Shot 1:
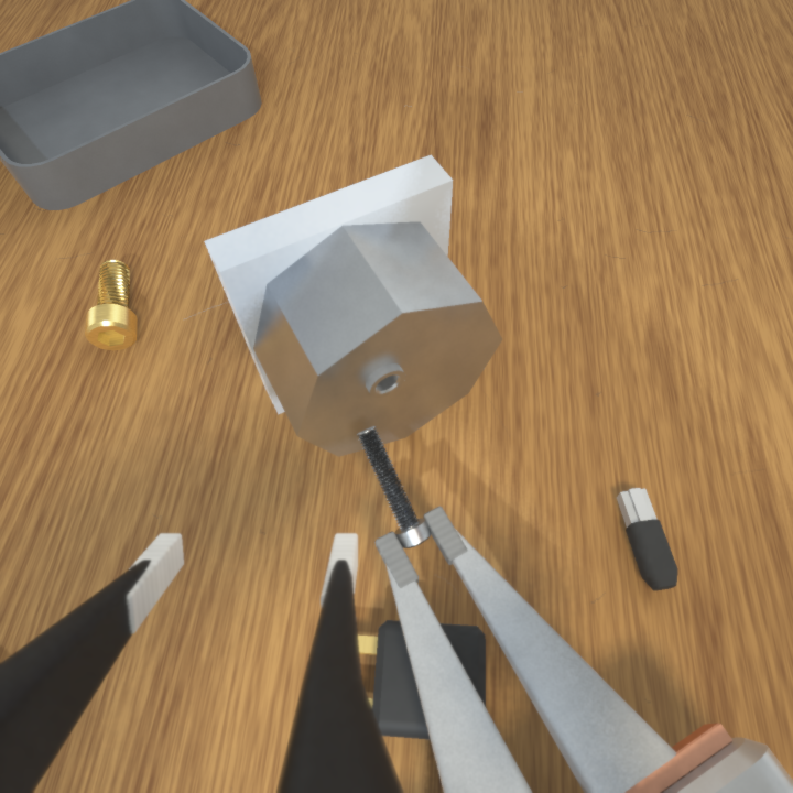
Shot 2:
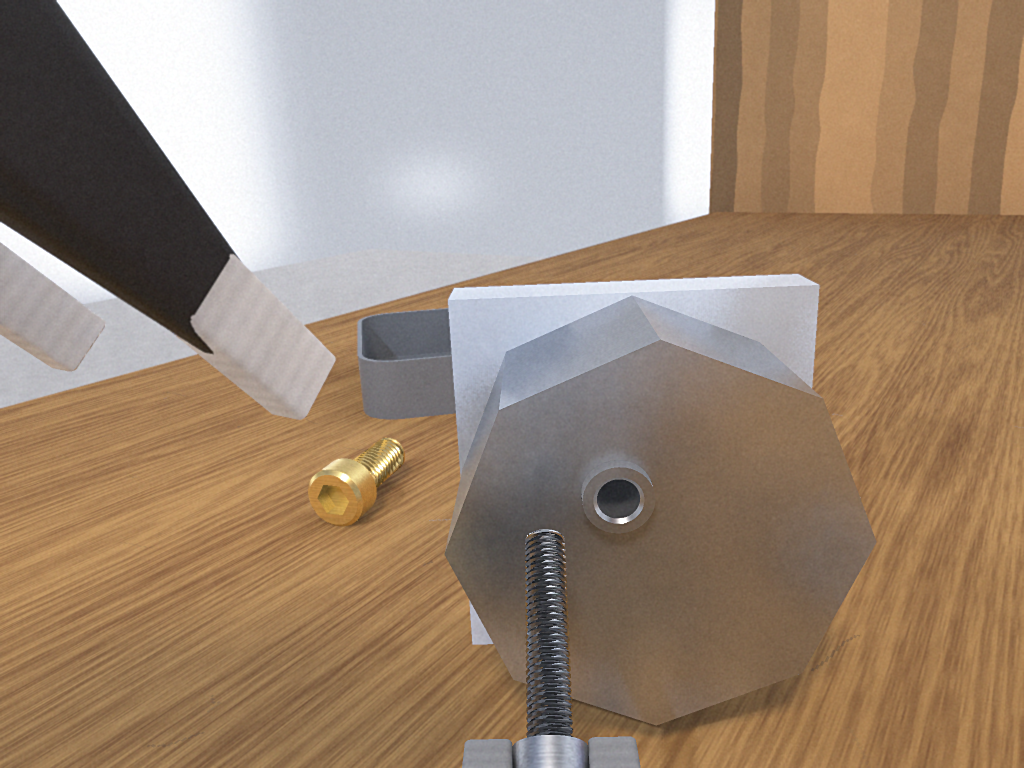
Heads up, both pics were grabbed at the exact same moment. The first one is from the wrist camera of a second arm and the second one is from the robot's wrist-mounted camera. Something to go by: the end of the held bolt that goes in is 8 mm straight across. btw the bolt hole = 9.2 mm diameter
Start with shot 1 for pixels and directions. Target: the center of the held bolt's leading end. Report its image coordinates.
(365, 430)

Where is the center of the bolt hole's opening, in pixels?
(388, 384)

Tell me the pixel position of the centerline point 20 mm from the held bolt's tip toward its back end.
(388, 479)

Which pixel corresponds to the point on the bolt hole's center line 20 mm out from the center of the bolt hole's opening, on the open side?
(413, 425)

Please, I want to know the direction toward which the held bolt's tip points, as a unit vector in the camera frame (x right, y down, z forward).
[-0.41, -0.91, -0.04]

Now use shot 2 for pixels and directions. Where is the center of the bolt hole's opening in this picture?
(618, 500)

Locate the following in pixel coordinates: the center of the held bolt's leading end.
(544, 538)

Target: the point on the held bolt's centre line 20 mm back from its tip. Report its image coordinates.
(547, 635)

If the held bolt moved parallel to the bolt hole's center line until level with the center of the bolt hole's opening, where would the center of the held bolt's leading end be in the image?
(544, 510)

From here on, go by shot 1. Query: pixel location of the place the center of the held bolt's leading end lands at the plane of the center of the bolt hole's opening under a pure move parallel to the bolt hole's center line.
(350, 404)

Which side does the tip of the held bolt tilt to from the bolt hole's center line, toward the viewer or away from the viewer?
Toward

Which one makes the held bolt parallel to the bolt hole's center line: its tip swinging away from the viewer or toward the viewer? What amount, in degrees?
30° away
